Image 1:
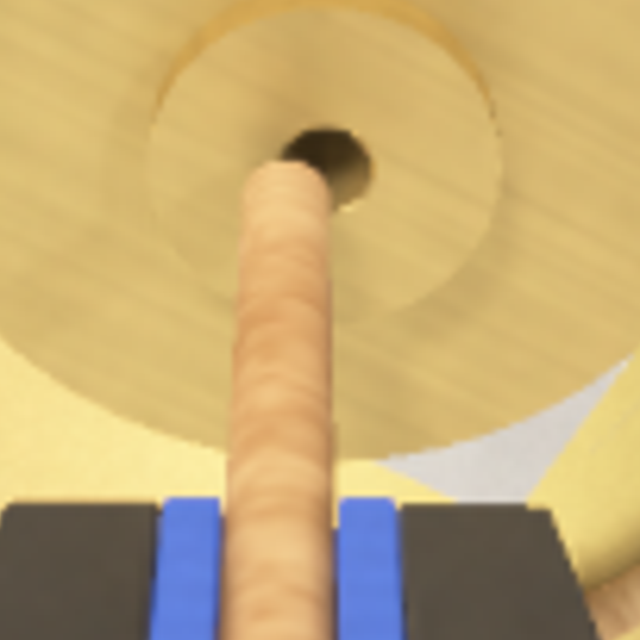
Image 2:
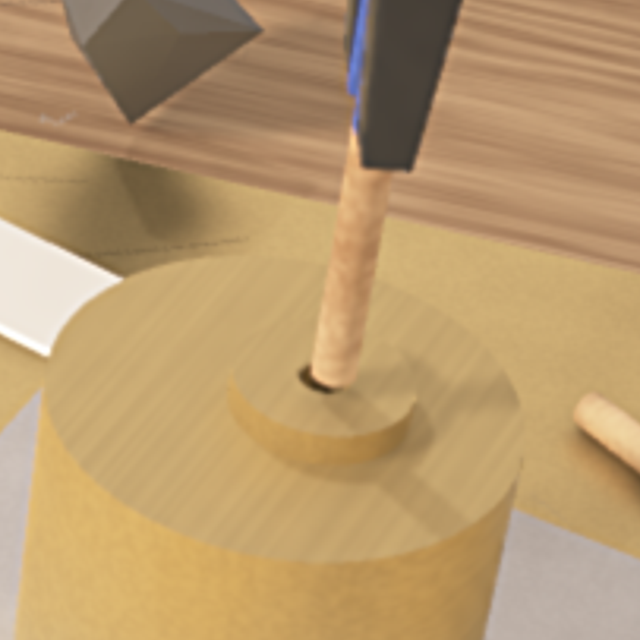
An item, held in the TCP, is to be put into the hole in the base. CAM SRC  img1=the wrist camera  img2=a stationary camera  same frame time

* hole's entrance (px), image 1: (325, 172)
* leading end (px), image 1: (285, 199)
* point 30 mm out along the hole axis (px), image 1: (330, 475)
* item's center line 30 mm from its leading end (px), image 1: (280, 517)
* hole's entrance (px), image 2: (324, 376)
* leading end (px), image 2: (334, 372)
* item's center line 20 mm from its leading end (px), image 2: (361, 214)
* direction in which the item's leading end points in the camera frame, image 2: [-0.05, 0.81, 0.58]
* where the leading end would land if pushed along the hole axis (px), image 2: (331, 390)
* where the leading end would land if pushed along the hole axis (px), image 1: (286, 180)

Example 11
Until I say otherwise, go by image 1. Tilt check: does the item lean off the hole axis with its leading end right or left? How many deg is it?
0.0°

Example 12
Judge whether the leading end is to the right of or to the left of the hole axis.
left

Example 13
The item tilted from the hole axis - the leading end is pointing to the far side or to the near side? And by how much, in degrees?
0.0°

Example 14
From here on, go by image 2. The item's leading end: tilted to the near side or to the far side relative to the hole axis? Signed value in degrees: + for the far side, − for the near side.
0.0
